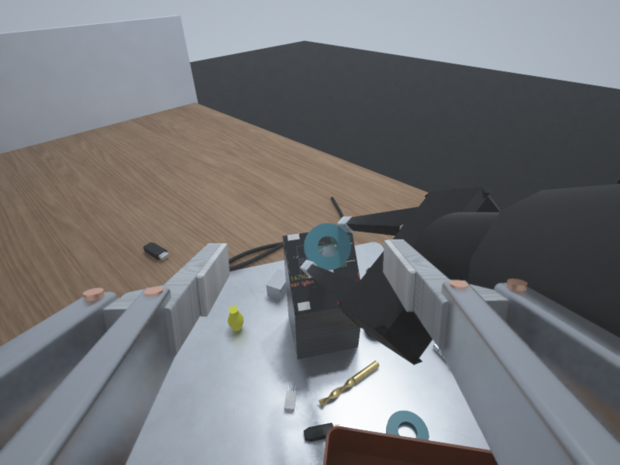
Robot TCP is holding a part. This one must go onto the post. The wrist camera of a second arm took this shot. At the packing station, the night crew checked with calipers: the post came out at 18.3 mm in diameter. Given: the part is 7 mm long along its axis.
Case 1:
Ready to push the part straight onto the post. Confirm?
No. Shift the part 0.0064 m to the right and 0.0066 m toward the bottom of the picture. Then slide it straight on.

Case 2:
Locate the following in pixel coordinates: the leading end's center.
(326, 247)

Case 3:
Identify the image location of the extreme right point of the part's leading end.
(349, 247)

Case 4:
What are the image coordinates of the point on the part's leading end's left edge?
(303, 246)

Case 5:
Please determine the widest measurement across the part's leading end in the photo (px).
46 px

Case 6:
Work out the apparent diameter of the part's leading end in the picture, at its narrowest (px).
45 px

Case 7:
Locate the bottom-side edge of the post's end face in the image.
(331, 264)

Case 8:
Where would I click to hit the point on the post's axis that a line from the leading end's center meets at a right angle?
(333, 254)

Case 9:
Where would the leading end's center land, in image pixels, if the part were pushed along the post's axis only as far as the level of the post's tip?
(324, 247)
